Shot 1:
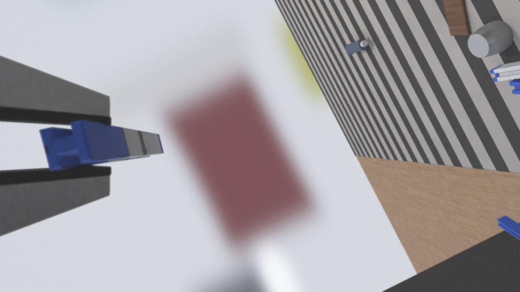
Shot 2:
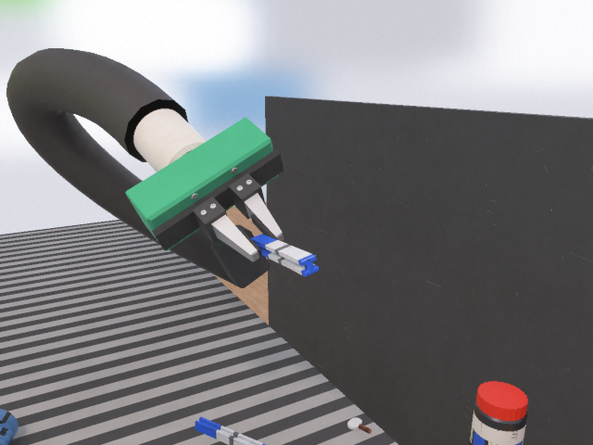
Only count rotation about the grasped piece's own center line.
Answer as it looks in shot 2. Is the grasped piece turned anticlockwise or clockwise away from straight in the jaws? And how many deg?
clockwise, 14.0 degrees
